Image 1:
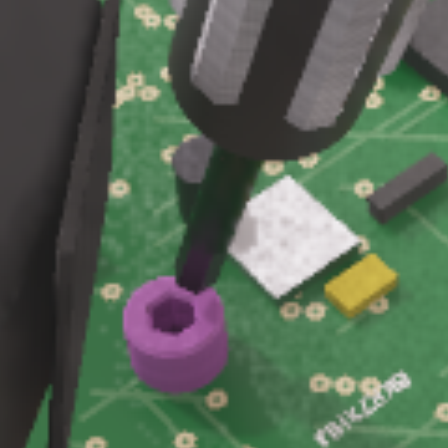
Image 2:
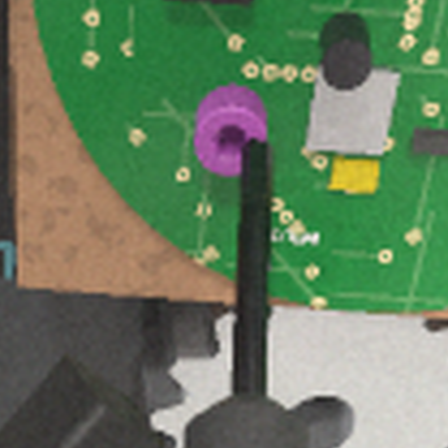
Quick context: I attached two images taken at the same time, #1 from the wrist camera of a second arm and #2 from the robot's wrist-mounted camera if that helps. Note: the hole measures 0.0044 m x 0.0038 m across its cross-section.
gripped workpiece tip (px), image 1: (194, 274)
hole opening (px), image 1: (172, 313)
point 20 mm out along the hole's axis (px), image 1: (148, 170)
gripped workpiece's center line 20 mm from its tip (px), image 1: (227, 185)
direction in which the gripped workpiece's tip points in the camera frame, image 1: [-0.13, 0.42, 0.90]
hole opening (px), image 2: (230, 143)
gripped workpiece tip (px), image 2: (257, 147)
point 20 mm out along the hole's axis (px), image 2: (229, 230)
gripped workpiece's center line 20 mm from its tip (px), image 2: (252, 283)
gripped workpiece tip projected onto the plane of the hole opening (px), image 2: (257, 139)
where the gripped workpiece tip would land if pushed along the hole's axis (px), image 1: (196, 288)

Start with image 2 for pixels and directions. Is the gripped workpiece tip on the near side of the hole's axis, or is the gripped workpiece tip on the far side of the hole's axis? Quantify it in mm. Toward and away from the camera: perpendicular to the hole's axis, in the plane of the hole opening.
near side, 0.3 mm

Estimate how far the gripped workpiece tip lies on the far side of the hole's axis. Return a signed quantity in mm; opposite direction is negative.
-0.3

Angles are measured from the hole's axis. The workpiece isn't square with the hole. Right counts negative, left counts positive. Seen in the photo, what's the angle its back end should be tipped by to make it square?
-1.9°

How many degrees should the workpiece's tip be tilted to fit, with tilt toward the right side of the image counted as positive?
-1.9°

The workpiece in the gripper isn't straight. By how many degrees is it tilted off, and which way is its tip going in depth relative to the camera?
20.2°, tip toward the camera

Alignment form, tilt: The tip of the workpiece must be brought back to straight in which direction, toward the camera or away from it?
The tip must be brought back 20.2° away from the camera.

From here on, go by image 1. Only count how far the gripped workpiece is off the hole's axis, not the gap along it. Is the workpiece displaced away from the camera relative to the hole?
Yes

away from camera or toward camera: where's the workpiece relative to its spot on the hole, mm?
away from camera, 2.3 mm
